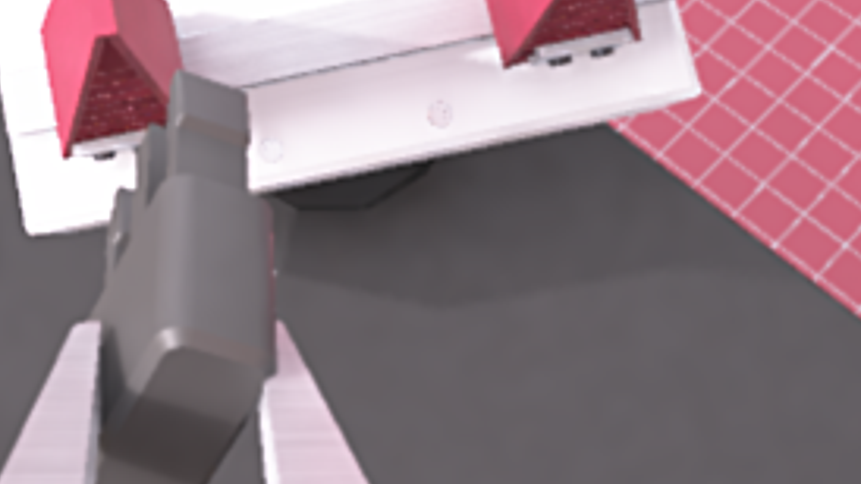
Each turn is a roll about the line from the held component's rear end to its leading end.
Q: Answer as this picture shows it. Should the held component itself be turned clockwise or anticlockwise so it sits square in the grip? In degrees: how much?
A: anticlockwise, 23 deg
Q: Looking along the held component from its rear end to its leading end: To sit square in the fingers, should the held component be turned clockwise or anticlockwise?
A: anticlockwise
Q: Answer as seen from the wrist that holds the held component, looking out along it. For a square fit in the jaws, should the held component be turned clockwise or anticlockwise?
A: anticlockwise
